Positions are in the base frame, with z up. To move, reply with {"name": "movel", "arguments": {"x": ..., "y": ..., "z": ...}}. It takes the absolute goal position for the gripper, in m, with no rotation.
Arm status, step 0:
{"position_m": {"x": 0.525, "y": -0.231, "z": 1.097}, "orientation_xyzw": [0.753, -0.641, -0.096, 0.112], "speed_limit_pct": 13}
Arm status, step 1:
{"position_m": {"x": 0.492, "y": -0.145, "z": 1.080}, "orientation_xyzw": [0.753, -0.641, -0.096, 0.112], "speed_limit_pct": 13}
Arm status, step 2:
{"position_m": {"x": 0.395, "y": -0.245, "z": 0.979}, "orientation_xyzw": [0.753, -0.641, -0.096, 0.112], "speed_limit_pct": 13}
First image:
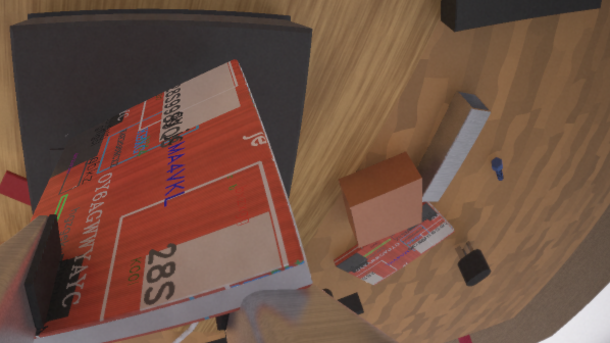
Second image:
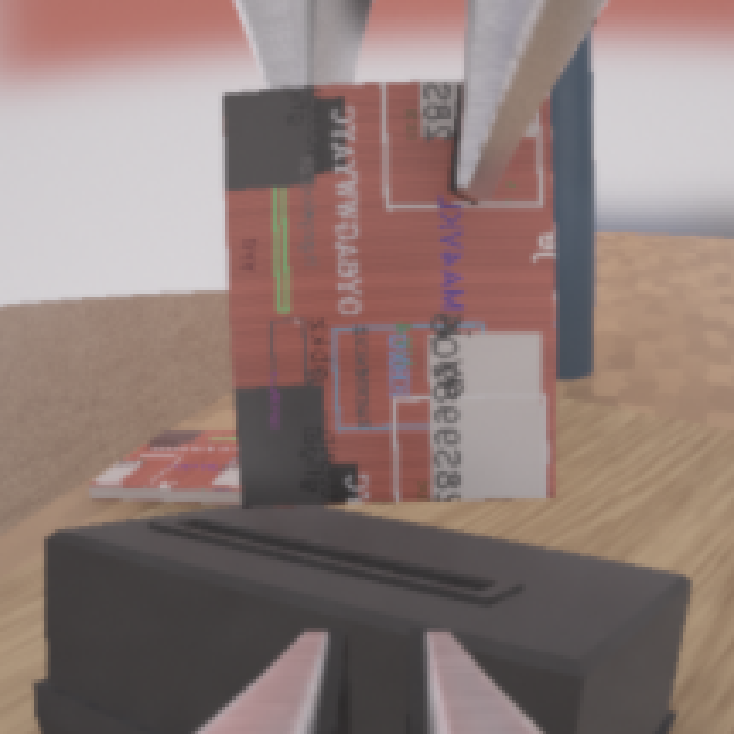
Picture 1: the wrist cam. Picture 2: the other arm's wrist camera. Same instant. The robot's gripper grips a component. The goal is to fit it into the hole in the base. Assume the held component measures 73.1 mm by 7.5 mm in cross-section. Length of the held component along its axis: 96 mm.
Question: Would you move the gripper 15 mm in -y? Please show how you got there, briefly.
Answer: Now at {"x": 0.395, "y": -0.245, "z": 0.979}
Move by {"x": 0.000, "y": -0.015, "z": 0.000}
x: 0.395 + 0.000 = 0.395
y: -0.245 - 0.015 = -0.260
z: 0.979 + 0.000 = 0.979
Final answer: {"name": "movel", "arguments": {"x": 0.395, "y": -0.260, "z": 0.979}}
